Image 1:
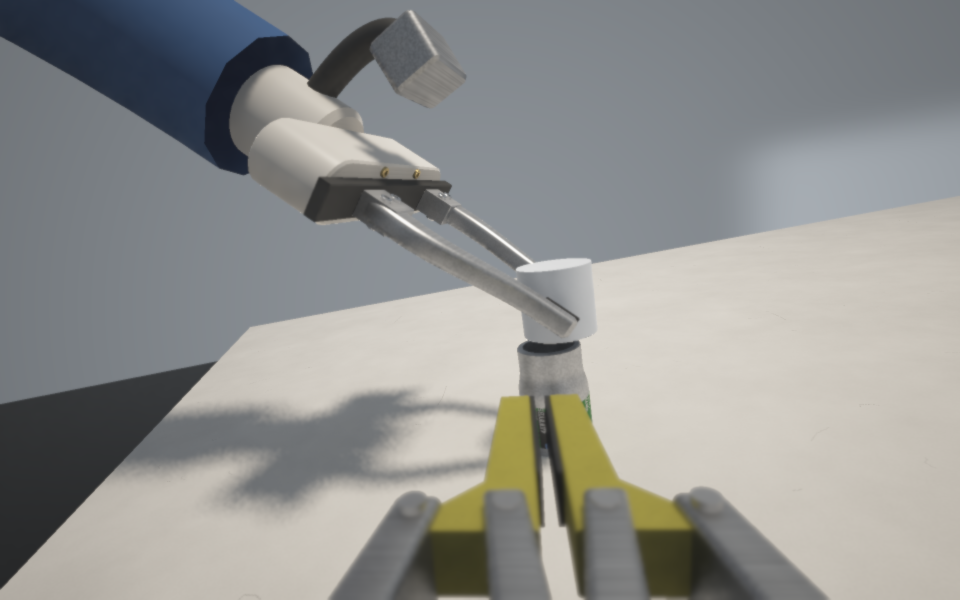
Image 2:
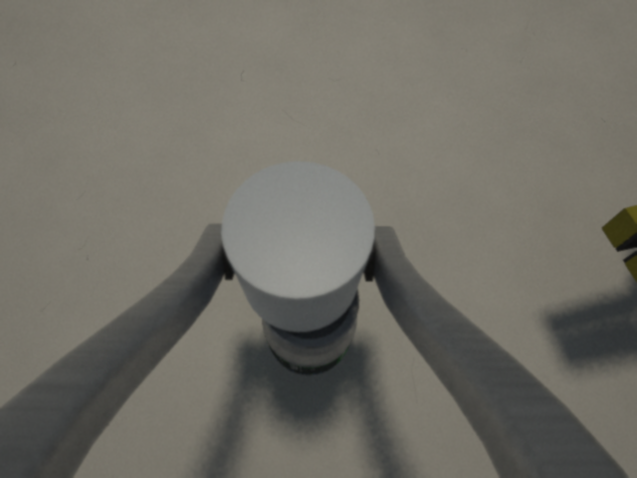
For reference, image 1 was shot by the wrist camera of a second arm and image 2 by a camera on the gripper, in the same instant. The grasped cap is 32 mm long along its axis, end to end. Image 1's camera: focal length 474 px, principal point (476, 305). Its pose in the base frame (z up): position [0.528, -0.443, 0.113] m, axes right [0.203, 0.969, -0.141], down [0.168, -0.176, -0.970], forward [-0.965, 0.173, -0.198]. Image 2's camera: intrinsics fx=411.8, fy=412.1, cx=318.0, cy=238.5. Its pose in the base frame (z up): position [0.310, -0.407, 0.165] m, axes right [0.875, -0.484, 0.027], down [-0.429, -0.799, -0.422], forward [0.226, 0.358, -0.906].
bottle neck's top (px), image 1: (548, 344)
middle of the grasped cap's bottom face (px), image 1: (560, 332)
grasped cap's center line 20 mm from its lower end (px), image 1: (555, 290)
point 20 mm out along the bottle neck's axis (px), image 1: (543, 302)
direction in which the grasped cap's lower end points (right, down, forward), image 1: [0.14, 0.97, 0.20]
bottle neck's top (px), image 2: (310, 298)
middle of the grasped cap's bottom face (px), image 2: (300, 274)
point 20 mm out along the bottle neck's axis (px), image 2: (310, 274)
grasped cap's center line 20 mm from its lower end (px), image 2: (299, 245)
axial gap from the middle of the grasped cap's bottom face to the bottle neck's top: 5 mm
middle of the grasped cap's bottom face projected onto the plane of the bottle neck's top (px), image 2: (300, 279)
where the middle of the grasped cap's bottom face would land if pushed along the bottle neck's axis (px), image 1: (561, 342)
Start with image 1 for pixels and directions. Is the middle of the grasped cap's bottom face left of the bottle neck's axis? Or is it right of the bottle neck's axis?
right
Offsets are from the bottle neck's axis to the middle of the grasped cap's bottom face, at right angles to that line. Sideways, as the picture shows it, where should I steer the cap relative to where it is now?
Further left
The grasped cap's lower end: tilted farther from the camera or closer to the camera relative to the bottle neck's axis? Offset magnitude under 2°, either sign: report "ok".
ok
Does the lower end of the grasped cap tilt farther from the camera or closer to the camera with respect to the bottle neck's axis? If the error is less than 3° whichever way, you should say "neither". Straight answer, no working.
neither
